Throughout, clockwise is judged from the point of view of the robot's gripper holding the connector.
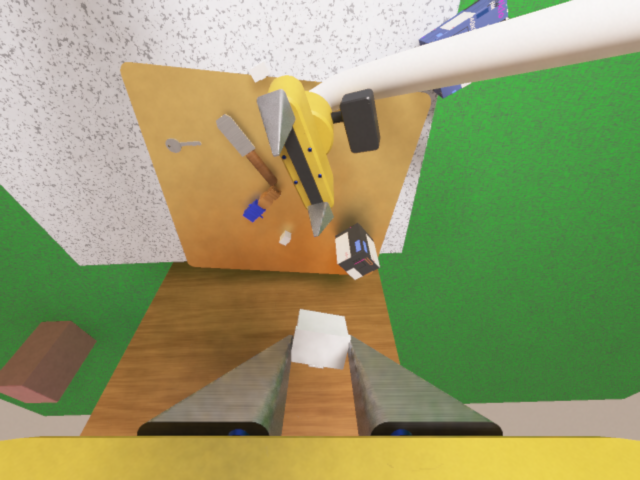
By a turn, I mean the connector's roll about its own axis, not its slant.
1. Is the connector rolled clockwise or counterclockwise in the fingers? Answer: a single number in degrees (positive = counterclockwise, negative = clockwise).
-11
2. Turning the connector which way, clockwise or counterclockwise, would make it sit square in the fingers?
counterclockwise
